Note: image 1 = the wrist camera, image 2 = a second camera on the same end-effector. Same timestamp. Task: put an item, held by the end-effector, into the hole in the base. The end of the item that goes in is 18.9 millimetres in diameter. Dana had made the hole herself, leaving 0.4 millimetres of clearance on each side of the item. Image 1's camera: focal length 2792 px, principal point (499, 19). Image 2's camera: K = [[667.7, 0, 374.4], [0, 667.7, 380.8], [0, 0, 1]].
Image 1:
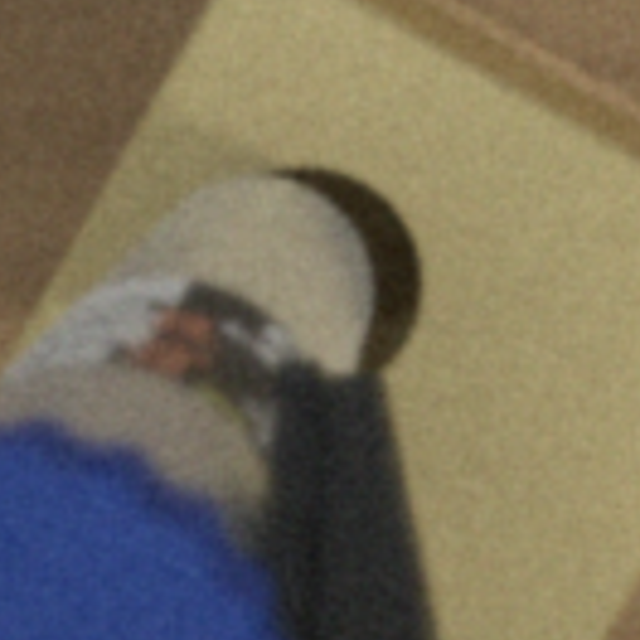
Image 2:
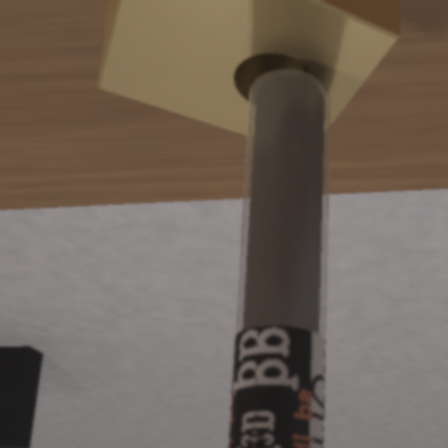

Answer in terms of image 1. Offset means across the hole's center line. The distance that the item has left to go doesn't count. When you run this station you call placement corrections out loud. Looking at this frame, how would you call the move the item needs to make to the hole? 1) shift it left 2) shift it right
2

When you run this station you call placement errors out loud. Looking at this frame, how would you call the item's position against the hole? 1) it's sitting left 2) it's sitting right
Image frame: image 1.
1

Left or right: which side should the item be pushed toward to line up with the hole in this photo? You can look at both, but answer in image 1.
right
